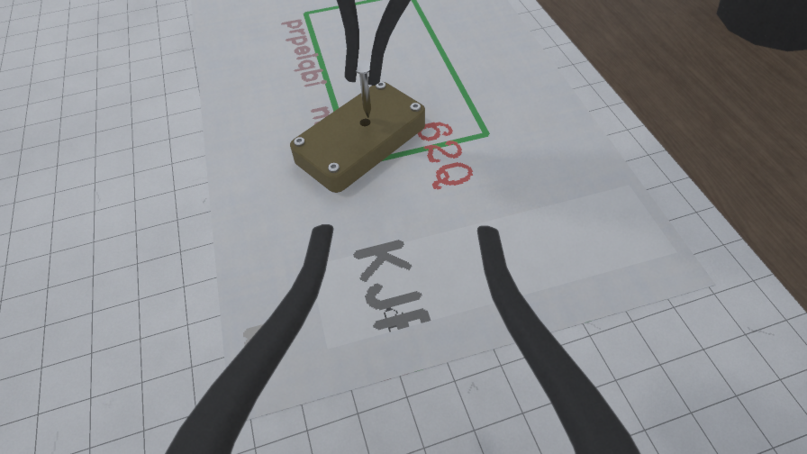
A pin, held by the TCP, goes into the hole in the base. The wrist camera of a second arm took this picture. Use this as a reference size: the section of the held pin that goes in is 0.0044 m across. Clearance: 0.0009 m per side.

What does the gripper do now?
Move the pin 2.0 mm left and 2.3 mm to the near side. Then slide it straight in.
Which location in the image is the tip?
[368, 117]
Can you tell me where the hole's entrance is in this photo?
[365, 122]
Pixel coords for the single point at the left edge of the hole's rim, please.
[359, 123]
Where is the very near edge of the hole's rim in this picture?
[365, 126]
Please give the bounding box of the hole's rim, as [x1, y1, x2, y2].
[359, 118, 370, 126]
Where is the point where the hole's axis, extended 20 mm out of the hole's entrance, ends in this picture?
[361, 93]
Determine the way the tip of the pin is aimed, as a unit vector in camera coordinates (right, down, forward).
[0.04, 0.58, 0.81]
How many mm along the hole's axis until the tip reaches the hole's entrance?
1.2 mm
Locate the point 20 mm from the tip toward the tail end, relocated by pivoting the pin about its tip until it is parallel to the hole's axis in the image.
[365, 88]
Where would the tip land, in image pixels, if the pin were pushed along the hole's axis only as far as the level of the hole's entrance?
[368, 119]
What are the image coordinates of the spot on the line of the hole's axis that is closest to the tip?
[364, 120]
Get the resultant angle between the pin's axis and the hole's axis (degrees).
0
